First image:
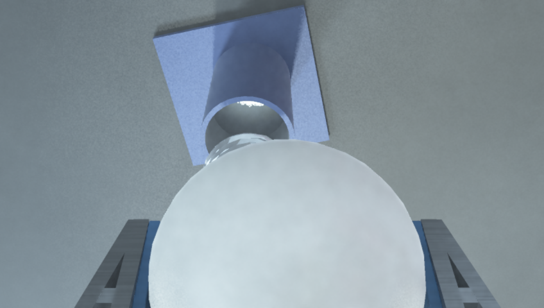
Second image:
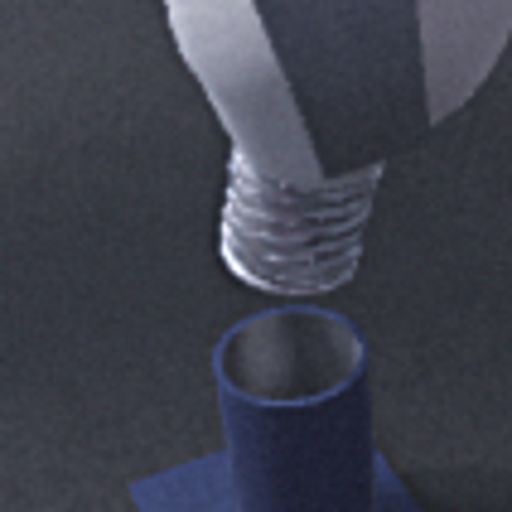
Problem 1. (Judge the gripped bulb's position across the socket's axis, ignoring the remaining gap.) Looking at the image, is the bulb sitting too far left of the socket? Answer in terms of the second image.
No
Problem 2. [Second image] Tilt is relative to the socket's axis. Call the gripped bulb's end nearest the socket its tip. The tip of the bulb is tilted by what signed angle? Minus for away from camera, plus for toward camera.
-9°
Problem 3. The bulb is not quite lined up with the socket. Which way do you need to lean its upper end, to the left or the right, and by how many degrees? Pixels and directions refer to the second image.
To the left, 12°
